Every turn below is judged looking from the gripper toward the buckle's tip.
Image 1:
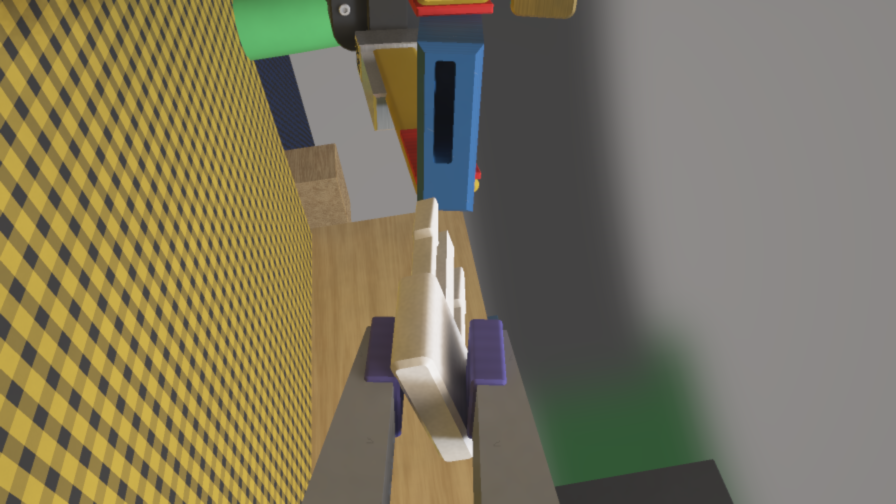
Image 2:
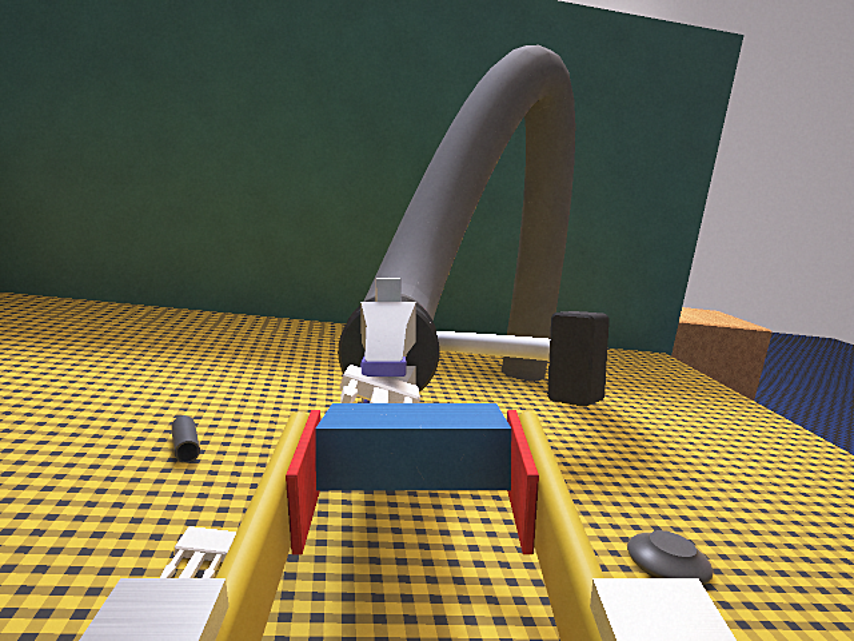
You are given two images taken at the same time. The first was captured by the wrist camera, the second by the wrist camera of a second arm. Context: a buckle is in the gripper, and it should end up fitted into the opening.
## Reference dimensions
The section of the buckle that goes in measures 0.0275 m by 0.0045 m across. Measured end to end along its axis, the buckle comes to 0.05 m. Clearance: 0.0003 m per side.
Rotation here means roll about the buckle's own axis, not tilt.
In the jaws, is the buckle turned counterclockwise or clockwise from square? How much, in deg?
Counterclockwise, 18.3°
